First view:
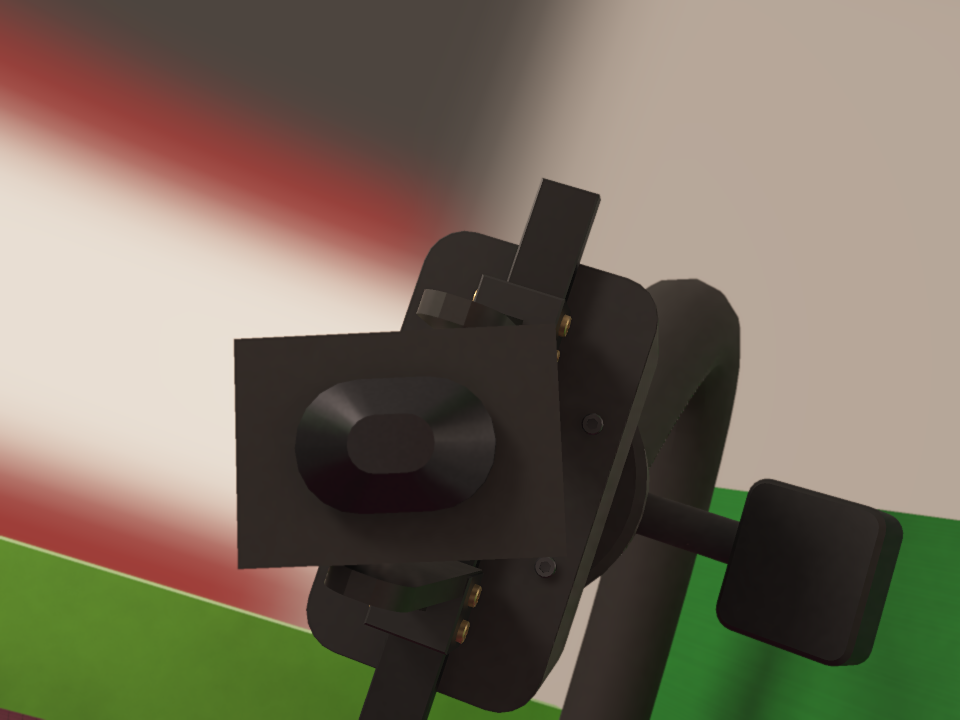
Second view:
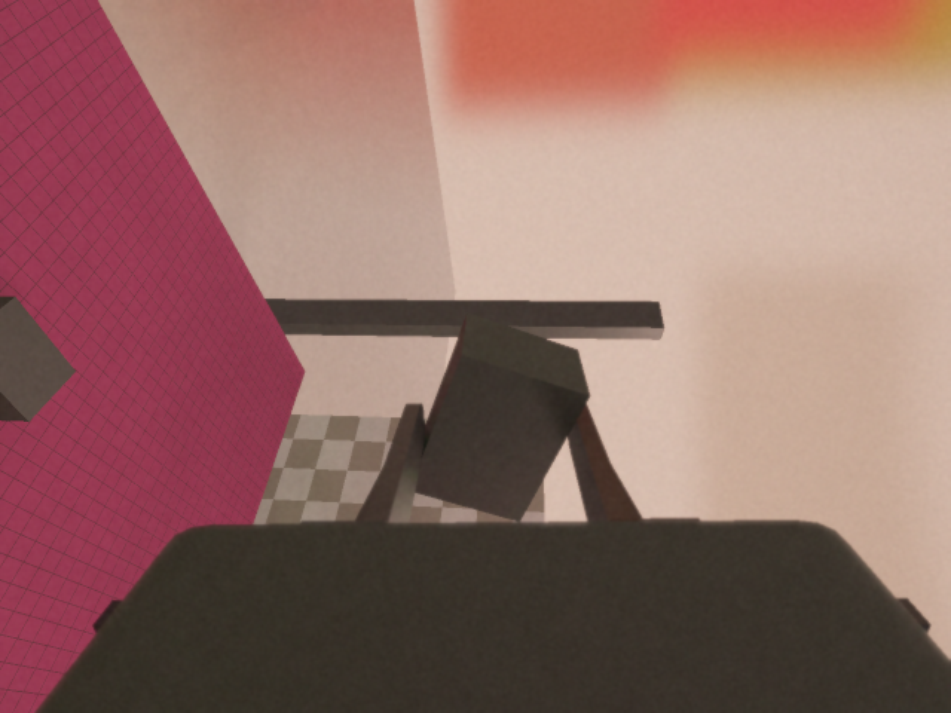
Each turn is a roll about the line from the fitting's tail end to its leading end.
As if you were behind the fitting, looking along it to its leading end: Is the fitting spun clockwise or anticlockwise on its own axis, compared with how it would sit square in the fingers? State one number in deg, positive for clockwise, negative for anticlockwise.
21

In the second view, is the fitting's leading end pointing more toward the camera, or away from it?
away
